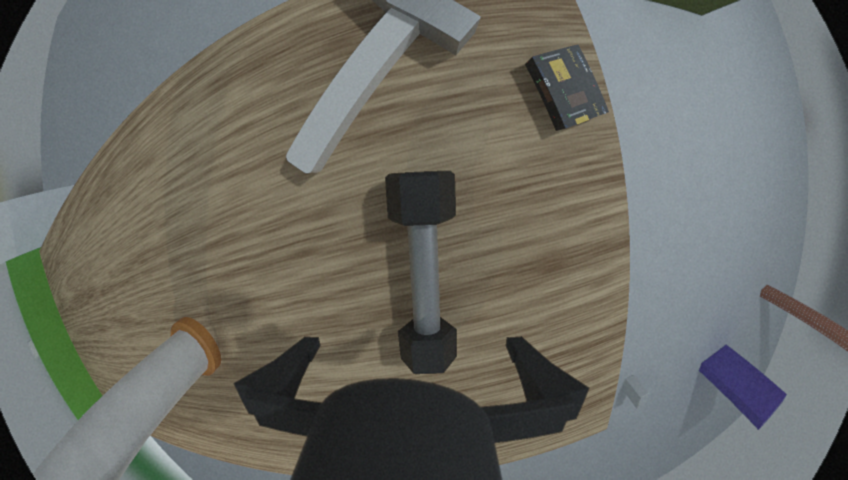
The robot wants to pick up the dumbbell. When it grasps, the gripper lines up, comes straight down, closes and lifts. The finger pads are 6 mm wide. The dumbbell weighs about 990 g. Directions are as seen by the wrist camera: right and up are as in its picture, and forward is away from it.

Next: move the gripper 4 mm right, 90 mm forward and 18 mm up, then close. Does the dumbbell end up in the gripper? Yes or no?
No
